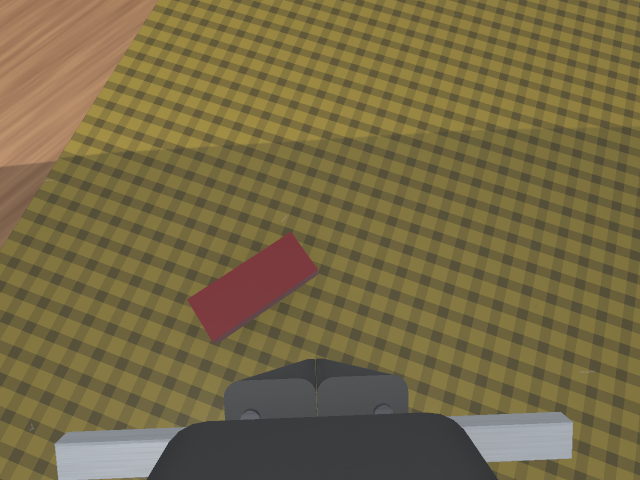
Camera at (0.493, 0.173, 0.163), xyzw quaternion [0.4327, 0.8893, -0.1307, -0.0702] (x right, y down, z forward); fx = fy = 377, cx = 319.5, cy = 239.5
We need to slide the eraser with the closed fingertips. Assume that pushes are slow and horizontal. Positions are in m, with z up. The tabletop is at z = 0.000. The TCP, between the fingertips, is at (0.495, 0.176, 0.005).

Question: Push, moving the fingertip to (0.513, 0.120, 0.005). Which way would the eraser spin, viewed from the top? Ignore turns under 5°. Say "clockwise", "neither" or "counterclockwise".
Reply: clockwise

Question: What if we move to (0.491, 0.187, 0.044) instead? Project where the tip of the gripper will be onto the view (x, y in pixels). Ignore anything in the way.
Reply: (354, 381)
